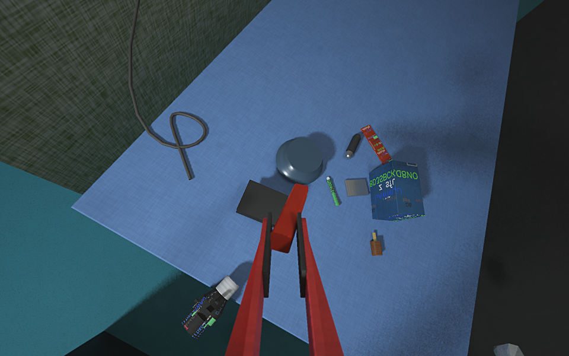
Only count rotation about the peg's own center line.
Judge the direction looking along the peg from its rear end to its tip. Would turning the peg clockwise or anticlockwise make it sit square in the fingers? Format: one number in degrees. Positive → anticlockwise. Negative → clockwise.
8

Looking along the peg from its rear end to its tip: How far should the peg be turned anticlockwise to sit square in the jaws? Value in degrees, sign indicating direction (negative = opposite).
8
